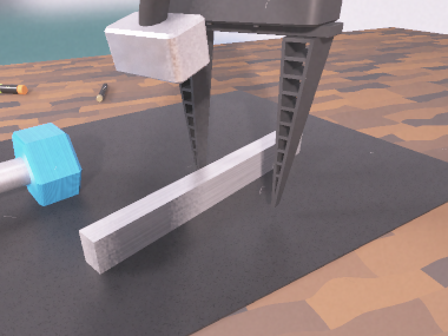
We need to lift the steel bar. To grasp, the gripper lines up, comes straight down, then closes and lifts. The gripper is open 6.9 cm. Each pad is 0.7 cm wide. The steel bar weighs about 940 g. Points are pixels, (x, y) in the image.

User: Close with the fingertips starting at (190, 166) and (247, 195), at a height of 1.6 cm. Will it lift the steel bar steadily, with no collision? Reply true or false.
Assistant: true
